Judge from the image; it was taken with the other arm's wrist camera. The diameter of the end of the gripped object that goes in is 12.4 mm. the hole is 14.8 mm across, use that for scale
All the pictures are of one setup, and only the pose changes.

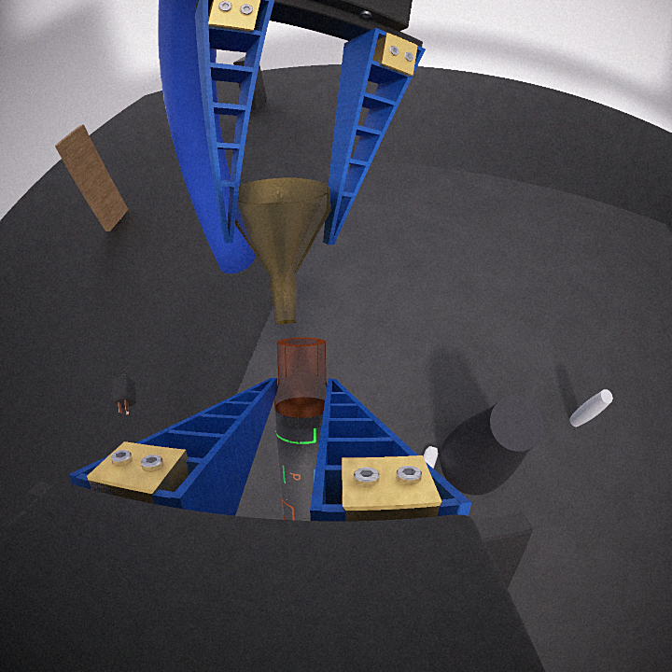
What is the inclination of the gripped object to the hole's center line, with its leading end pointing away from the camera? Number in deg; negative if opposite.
-1
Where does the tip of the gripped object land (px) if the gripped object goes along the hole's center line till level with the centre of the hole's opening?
[286, 338]

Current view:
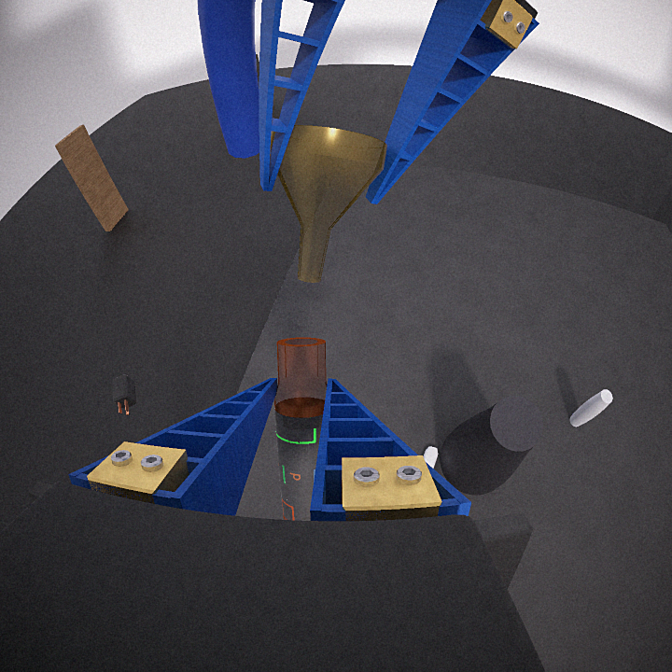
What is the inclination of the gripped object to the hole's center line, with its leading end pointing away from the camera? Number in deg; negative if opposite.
15
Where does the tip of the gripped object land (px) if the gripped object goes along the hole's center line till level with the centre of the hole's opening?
[309, 342]

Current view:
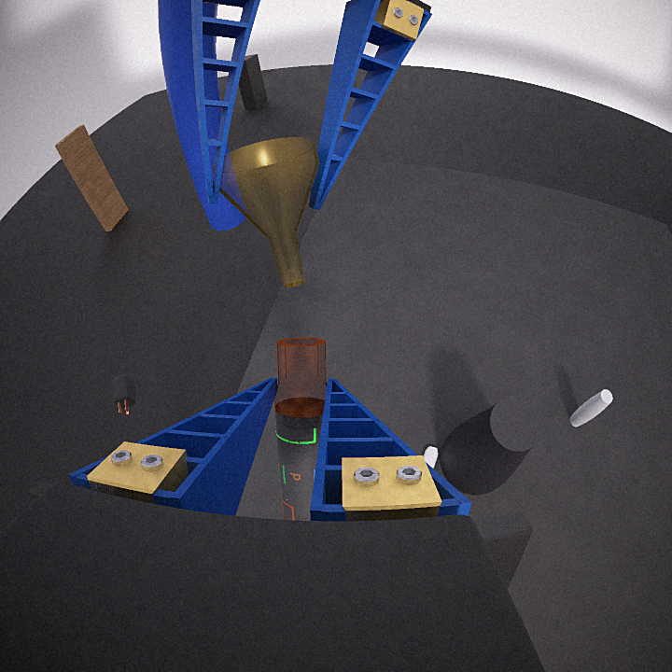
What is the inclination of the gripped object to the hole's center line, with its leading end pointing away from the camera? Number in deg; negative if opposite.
6
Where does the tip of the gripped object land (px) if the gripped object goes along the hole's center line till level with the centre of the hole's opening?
[295, 339]

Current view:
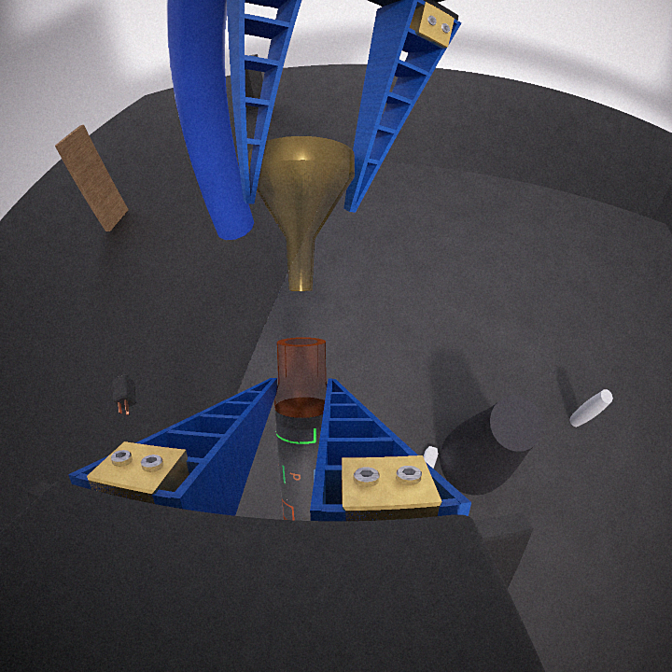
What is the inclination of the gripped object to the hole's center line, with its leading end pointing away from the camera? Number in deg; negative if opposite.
0
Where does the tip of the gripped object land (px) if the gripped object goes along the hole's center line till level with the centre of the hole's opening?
[301, 341]

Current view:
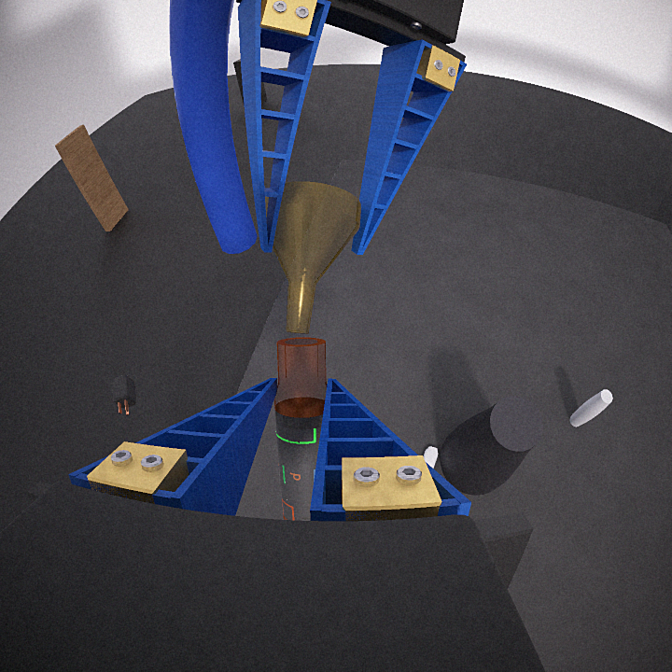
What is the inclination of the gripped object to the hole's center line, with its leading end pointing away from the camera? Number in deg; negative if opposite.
-11
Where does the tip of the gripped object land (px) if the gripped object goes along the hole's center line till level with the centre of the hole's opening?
[297, 341]

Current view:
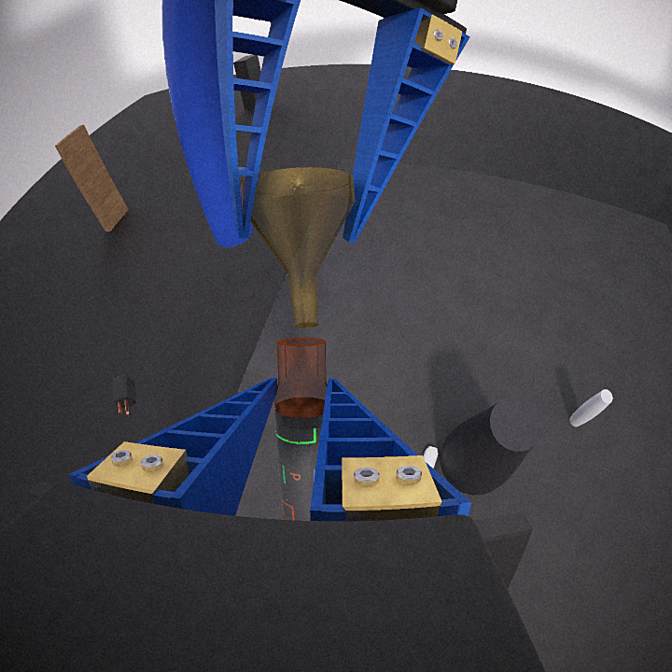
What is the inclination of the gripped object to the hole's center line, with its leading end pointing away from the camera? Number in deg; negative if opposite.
2
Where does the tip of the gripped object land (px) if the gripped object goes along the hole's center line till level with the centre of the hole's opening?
[306, 343]

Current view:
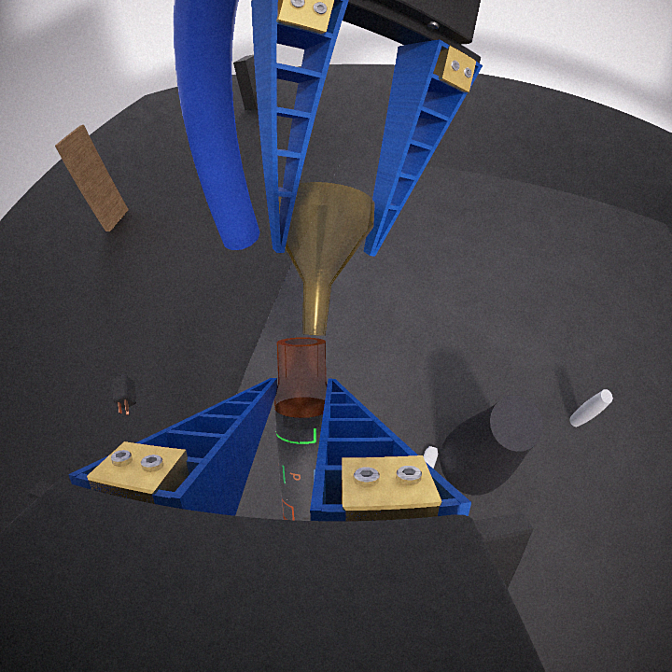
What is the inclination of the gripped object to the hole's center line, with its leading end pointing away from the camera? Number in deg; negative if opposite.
-9
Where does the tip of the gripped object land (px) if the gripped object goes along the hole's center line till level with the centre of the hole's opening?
[314, 341]
